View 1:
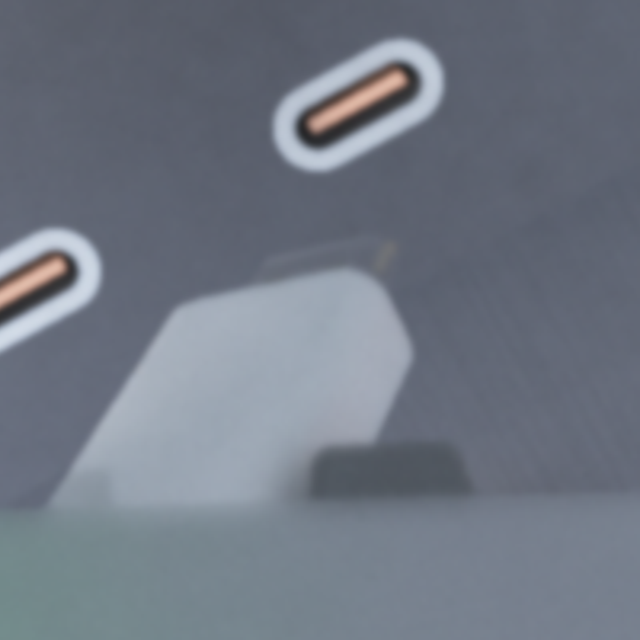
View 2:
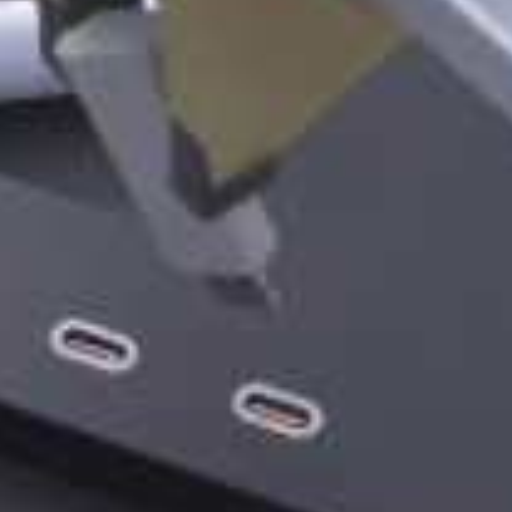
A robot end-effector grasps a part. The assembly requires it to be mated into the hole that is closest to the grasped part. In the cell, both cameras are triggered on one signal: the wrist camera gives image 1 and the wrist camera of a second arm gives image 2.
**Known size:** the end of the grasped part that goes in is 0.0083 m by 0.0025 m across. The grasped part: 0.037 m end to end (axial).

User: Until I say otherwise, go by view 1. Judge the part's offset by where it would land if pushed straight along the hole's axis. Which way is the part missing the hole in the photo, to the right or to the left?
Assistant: It's missing it to the left.
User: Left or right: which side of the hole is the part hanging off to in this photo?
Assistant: left
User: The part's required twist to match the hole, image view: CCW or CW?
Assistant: CCW
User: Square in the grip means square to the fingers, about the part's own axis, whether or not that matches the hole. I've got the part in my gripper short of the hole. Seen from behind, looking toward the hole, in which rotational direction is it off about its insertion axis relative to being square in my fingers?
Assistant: Counter-clockwise
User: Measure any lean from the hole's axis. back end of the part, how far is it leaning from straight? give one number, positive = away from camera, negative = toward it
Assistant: +5.9°
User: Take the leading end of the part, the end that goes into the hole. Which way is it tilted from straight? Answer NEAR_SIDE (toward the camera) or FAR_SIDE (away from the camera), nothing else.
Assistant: NEAR_SIDE
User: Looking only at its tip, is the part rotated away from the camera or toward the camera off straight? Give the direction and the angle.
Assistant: Toward the camera, 5.9°
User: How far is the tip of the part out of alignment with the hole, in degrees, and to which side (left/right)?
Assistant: 25.3 degrees, right
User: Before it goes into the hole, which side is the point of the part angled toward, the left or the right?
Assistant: It's angled toward the right.
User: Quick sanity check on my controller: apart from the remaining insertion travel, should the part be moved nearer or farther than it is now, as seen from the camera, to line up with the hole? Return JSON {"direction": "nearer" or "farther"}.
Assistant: {"direction": "nearer"}
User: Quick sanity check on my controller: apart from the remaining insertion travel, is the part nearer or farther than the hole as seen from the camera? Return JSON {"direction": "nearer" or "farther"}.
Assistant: {"direction": "farther"}
